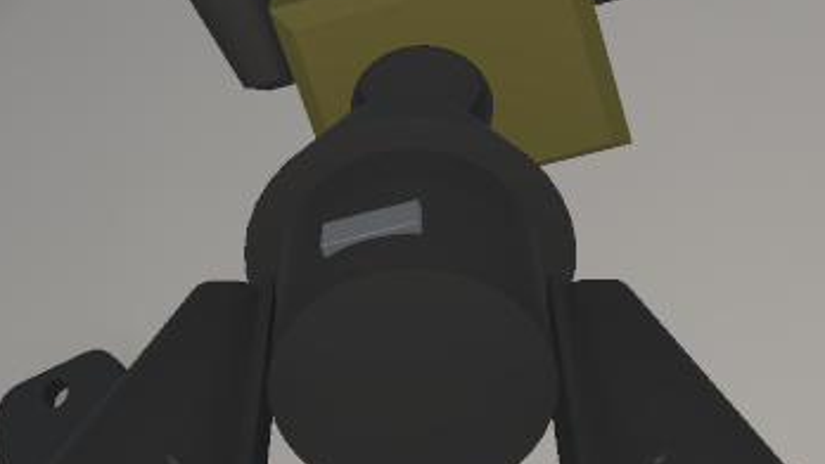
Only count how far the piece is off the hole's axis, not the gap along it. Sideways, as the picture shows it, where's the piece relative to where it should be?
Too far left

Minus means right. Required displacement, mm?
-1.5 mm

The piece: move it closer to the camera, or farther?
Closer
